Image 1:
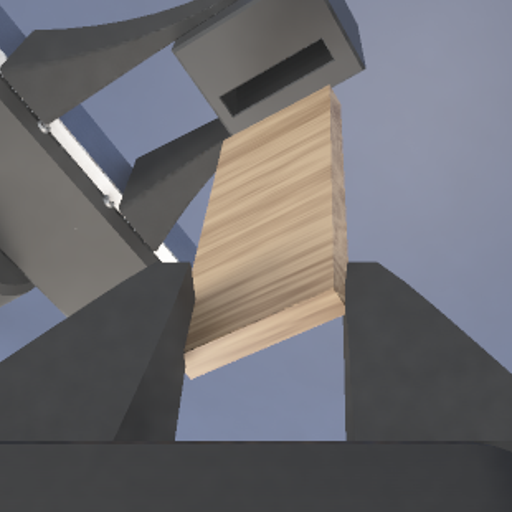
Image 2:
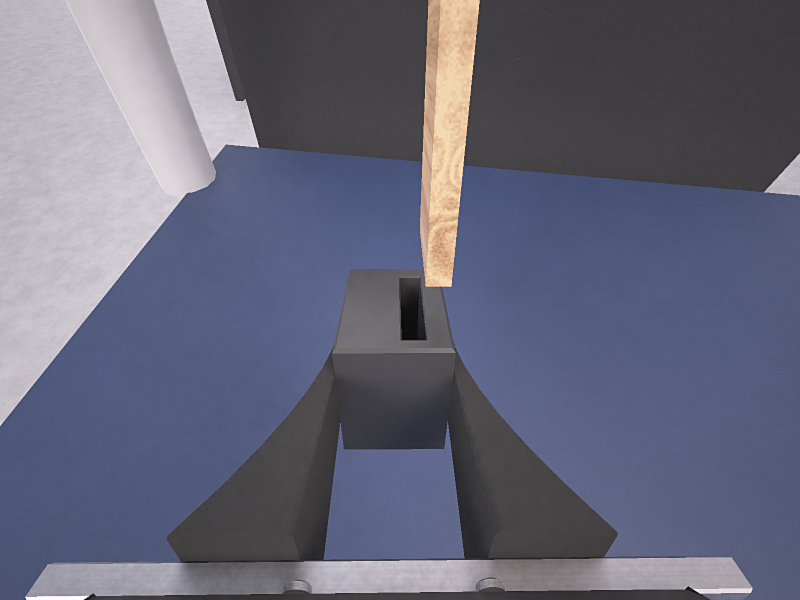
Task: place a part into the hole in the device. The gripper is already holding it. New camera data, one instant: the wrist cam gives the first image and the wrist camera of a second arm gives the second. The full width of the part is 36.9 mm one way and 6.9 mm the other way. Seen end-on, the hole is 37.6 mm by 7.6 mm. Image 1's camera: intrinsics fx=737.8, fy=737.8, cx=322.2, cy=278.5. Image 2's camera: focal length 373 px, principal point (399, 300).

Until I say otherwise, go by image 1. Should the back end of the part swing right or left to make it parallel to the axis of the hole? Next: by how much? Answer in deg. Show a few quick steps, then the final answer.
Tip at (281, 122)
50 mm back along its center line: (272, 209)
If it were straight, that would be at (276, 207)
The difference has a component of 4.2 px left
At about 4.07 px/mm, that's 4.2 / 4.07 = 1.0 mm
Its back end leans asin(1.0 / 50) = 1° that way, so its tip points right
Answer: right, 1°
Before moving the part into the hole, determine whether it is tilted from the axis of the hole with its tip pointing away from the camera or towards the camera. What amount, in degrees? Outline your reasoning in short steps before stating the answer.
Tip at (281, 122)
50 mm back along its center line: (272, 209)
If it were straight, that would be at (276, 207)
The difference has a component of 1.8 px away from the camera
At about 3.5 px/mm, that's 1.8 / 3.5 = 0.5 mm
Its back end leans asin(0.5 / 50) = 1° that way, so its tip points towards the camera
Answer: towards, 1°
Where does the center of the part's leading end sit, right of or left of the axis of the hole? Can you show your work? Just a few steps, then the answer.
Tip at (281, 122), hole at (276, 78)
Gap along the axis ≈ 19.5 mm
Pushed straight in, it lands at (282, 96)
Its miss has a component of 7.5 px right
Scale that way ≈ 3.14 px/mm
Offset = 7.5 / 3.14 = 2.4 mm
Answer: right
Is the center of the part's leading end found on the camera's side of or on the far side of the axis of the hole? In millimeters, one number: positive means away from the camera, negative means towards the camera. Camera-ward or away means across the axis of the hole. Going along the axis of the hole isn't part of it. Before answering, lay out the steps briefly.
Image 1: tip at (281, 122), hole at (276, 78)
Image 2: tip at (433, 254), hole at (411, 304)
Let g be the gap along the axis, d the offset away from image 1's camera, and s the offset to the right in image 1
s ≈ 2.4 mm
In image 1 it looks 12.5 mm out along the axis: 0.36 g + 0.93 d - 0.01 s = 12.5
In image 2 it looks 15.5 mm out along the axis: 0.83 g - 0.3 d + 0.47 s = 15.5
Solving: g = 19.5 mm, d = 5.9 mm
Answer: 5.9
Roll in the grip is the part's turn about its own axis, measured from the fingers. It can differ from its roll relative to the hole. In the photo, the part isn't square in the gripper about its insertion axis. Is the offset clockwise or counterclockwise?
Counterclockwise
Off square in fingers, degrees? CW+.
-29°
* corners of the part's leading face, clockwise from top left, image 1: (223, 140), (329, 84), (340, 103), (235, 158)
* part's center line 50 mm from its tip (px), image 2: (445, 63)
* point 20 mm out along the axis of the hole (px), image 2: (413, 251)
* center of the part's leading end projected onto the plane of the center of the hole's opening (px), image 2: (430, 306)
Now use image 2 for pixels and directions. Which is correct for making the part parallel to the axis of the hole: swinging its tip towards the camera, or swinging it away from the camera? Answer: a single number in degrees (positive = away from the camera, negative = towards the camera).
-1
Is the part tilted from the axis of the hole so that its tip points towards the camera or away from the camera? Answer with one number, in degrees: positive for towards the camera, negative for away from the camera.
-1
